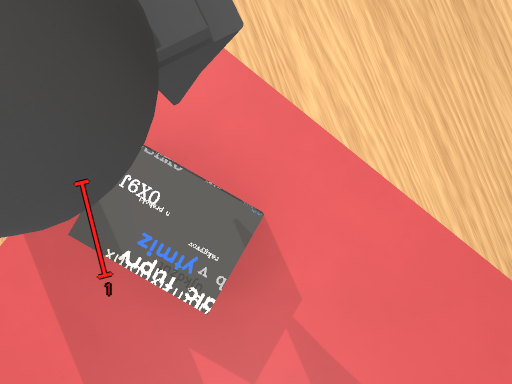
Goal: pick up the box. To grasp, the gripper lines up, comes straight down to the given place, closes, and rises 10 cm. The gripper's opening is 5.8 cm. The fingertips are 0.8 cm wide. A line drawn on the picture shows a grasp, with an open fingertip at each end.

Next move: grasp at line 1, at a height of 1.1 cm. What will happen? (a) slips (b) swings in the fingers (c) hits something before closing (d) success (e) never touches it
a
